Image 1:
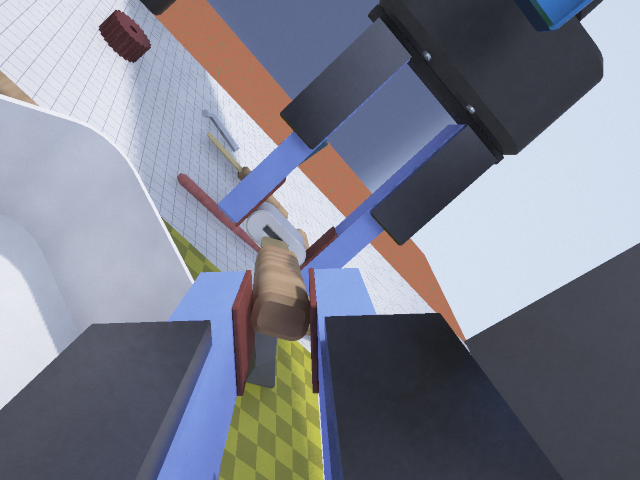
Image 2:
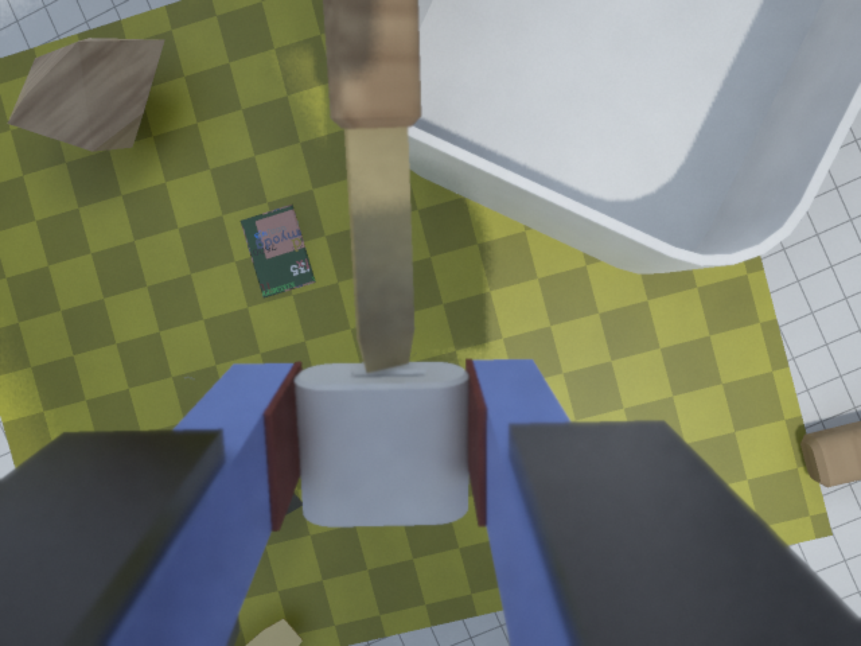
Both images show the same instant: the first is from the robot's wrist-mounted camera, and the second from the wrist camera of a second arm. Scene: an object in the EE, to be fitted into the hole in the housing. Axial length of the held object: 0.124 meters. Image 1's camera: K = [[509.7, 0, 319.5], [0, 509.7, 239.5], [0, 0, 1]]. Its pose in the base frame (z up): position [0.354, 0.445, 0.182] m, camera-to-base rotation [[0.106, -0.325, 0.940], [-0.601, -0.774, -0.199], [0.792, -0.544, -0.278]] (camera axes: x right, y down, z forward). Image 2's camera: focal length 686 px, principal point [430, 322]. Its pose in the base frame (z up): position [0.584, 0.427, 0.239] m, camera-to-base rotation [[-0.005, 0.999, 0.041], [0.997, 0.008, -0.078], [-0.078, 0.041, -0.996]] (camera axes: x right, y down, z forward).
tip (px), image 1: [274, 239]
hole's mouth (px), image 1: [274, 237]
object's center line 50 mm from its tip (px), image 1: [276, 260]
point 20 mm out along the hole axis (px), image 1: [273, 246]
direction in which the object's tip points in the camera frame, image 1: [-0.10, -0.18, 0.98]
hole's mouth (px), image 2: [389, 373]
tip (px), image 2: [387, 368]
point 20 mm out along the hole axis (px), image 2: [387, 283]
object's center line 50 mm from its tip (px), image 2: [377, 130]
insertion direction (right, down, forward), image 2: [0.01, 0.97, 0.25]
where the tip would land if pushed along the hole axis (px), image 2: [387, 372]
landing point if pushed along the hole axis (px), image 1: [274, 239]
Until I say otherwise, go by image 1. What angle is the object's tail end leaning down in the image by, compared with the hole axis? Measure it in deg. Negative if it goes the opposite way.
-1
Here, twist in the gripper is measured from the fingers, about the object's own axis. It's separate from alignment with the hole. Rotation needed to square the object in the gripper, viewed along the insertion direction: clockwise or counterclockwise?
Counterclockwise
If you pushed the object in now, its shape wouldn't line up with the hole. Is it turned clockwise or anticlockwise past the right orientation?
It's turned anticlockwise past it.
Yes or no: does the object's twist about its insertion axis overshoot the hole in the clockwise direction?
No
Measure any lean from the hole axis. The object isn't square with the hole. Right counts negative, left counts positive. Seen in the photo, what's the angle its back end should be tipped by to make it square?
3°
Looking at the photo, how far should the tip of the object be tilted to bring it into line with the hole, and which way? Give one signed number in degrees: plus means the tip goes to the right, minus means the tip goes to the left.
3°
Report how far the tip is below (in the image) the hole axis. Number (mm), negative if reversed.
+0.7
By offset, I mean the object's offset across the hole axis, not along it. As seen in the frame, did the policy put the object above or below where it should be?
Below
